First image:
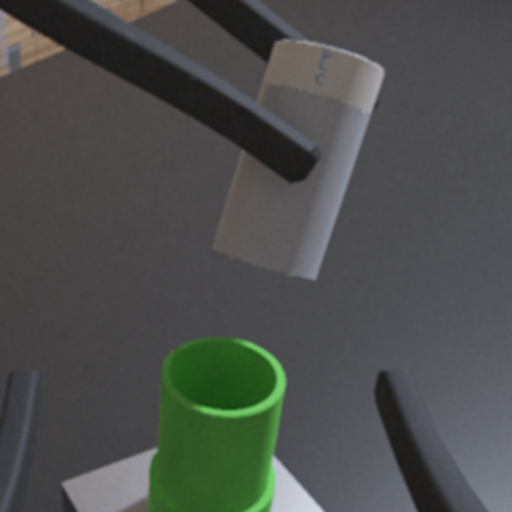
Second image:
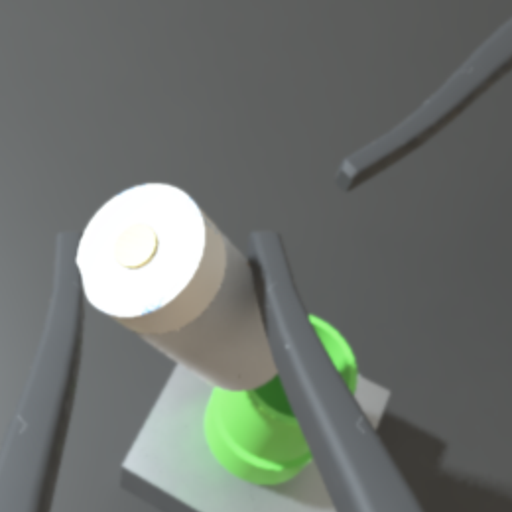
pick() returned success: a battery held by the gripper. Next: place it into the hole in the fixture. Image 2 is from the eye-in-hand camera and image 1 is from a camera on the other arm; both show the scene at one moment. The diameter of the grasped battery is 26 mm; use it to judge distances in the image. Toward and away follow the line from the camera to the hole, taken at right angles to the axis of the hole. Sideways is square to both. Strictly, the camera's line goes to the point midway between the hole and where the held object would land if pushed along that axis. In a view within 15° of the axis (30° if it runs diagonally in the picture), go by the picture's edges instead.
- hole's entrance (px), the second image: (297, 366)
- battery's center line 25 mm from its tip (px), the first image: (295, 163)
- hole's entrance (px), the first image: (223, 373)
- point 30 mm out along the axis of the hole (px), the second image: (326, 319)
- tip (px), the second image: (239, 335)
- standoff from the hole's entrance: 21.7 mm
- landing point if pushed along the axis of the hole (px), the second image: (226, 368)

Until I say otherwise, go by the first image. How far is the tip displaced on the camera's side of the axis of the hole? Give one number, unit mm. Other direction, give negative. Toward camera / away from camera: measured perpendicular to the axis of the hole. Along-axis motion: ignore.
-16.8

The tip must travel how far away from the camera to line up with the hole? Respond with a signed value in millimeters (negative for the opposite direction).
-16.8

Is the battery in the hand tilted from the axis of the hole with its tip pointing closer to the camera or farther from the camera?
closer

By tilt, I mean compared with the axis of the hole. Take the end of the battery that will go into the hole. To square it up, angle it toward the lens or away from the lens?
Away from the lens
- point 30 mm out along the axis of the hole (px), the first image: (234, 270)
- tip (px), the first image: (262, 264)
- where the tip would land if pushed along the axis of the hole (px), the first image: (253, 335)
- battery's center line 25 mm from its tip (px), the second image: (194, 296)
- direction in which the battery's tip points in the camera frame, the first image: [-0.28, 0.94, 0.18]

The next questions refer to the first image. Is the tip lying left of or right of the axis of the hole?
right

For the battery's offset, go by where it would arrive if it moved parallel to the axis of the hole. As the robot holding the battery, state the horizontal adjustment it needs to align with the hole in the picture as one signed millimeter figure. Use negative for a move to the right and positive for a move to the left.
+6.4 mm
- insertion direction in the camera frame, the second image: [0.00, 0.53, 0.85]

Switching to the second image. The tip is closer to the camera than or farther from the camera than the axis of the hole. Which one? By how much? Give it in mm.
9.7 mm closer

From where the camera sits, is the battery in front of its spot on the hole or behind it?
in front
